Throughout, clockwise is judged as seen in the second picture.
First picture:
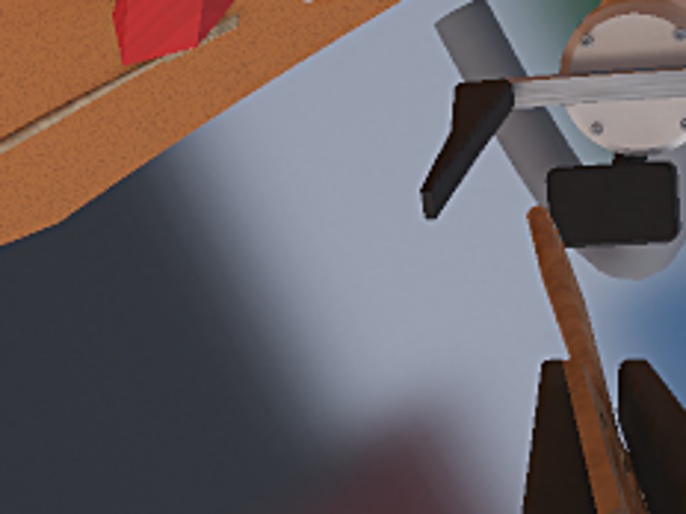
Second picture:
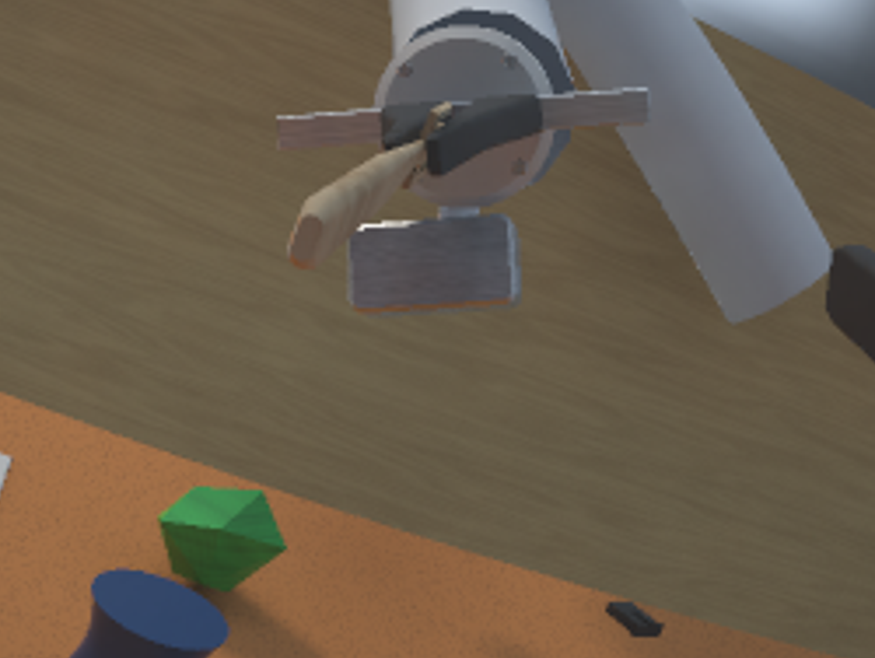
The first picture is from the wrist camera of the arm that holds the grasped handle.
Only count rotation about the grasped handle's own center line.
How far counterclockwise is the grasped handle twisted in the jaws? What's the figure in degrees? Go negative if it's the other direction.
-27
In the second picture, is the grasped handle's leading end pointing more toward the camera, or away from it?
Toward
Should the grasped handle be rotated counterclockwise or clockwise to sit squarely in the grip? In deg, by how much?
27 degrees counterclockwise
